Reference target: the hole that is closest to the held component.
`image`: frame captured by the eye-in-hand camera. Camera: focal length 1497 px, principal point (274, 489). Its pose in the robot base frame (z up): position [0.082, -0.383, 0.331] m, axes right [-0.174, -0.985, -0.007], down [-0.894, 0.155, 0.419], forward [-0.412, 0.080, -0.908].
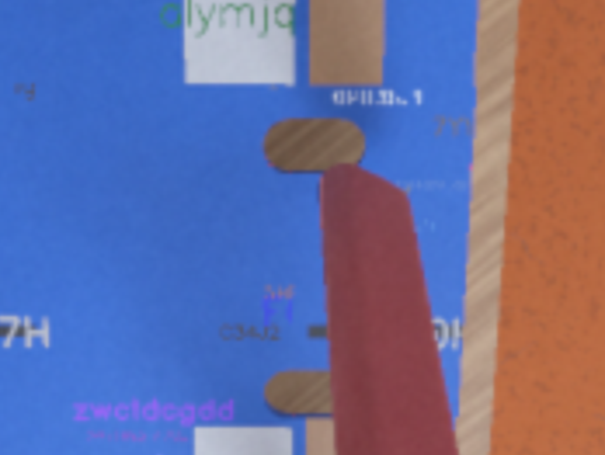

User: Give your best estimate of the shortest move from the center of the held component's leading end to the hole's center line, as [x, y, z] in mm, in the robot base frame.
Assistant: [4.0, 4.8, 0.0]
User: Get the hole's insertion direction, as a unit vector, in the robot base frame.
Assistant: [0.00, 0.00, -1.00]
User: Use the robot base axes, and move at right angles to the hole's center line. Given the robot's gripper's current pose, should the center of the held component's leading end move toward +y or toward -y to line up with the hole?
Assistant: +y
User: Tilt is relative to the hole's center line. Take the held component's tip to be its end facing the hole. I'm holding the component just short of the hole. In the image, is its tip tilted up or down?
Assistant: Up
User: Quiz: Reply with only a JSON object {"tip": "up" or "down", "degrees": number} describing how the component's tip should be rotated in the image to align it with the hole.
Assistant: {"tip": "down", "degrees": 9}
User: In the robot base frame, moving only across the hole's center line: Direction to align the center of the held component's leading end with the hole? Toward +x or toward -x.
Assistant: +x
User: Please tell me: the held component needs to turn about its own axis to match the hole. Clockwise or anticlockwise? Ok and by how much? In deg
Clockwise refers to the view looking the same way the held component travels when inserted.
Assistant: 26 degrees anticlockwise
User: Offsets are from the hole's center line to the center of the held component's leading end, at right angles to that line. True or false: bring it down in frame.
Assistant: False
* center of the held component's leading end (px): (362, 183)
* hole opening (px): (314, 146)
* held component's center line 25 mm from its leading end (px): (375, 279)
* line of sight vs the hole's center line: 12 degrees
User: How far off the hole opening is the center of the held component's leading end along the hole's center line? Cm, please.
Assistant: Can't tell exactly from nearly end-on: about 0 to 1.4 cm. A side view would settle it.
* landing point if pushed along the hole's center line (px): (360, 173)
